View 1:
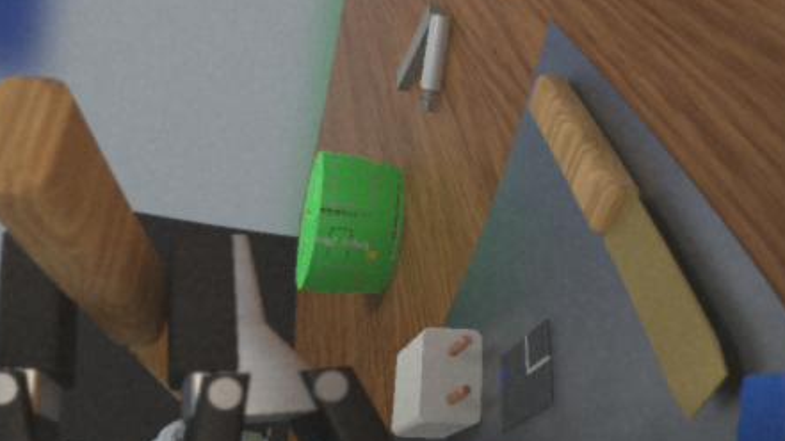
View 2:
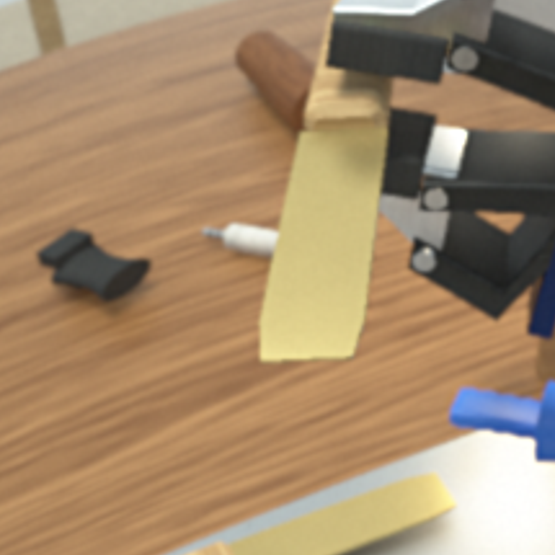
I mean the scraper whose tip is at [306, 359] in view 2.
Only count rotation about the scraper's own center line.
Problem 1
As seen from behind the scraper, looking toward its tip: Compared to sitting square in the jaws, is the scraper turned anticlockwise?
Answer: No

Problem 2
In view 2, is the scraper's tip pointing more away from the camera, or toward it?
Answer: Toward
